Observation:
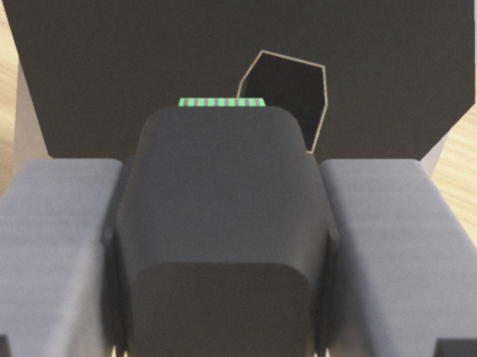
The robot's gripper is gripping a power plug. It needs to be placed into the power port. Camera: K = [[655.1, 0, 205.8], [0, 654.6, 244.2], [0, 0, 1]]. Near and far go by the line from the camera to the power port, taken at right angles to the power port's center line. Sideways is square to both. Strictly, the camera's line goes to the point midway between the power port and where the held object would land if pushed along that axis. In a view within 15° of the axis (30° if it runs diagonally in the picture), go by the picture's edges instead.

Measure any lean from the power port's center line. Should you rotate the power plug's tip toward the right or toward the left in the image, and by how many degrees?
Toward the right, 11°
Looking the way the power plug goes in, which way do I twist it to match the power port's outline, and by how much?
Clockwise, 12°
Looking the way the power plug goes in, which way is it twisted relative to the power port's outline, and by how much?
Counterclockwise, 12°
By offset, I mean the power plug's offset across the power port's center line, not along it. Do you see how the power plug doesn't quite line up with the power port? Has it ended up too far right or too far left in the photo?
It's ended up too far left.
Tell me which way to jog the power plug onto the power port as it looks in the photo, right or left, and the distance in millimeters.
Right, 4.3 millimeters
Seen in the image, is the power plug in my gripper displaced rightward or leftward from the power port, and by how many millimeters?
Leftward, 4.3 mm
